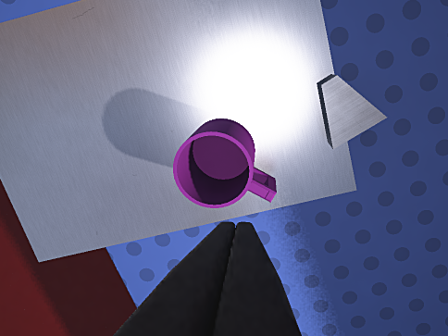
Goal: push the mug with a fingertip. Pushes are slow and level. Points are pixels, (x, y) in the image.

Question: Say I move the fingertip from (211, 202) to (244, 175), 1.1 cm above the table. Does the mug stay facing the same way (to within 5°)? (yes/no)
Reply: no
